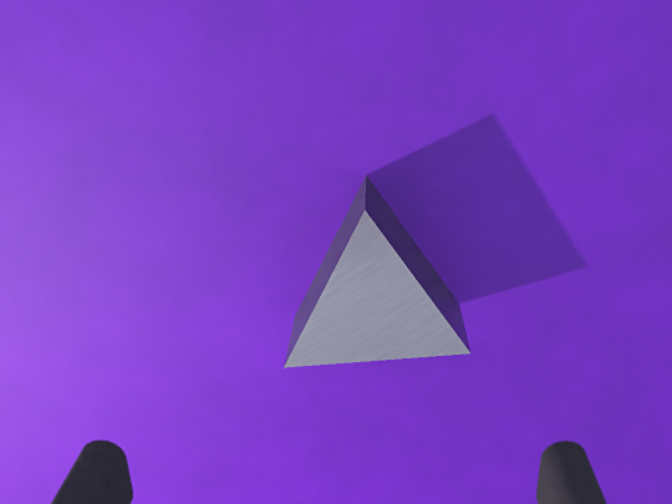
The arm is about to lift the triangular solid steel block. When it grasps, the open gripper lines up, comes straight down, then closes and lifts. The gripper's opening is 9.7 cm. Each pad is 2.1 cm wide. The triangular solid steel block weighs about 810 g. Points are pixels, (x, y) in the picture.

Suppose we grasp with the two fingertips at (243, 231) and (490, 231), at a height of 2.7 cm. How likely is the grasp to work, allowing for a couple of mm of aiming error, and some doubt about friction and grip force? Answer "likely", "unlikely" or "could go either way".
unlikely
